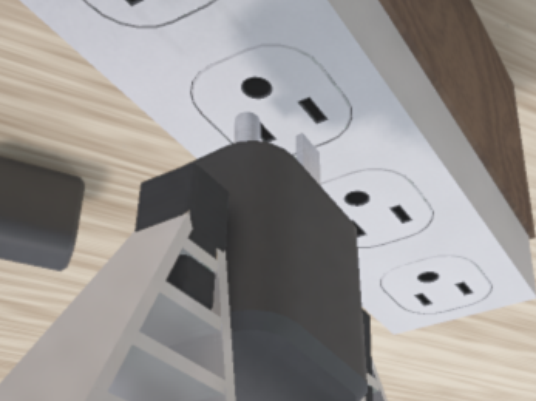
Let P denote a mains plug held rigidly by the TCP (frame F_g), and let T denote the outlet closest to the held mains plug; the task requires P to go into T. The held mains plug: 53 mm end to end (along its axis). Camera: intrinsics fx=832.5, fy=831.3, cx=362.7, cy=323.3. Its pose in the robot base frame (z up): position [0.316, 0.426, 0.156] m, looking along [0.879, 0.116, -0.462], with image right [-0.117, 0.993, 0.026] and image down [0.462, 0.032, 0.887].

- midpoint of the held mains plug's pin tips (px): (265, 138)
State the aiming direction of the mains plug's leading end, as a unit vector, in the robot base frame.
[0.09, -0.02, -1.00]
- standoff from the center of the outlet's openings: 12 mm
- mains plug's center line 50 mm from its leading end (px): (264, 366)
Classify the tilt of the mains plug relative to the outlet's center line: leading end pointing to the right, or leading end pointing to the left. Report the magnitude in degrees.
left, 1°
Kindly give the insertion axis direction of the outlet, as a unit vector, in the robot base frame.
[0.00, 0.00, -1.00]
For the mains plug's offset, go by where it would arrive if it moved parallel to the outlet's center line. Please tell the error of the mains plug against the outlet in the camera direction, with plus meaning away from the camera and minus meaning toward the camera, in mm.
-4 mm
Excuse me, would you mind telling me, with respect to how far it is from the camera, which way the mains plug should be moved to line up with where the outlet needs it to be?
Farther from the camera
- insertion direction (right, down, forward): [-0.03, -0.89, 0.46]
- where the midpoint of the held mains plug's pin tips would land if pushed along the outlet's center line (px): (267, 90)
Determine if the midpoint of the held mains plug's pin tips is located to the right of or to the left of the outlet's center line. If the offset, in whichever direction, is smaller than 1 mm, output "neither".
left
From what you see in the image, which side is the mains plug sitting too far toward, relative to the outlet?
The left
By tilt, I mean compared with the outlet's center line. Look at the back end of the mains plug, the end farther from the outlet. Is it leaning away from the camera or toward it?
Toward it
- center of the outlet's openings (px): (273, 106)
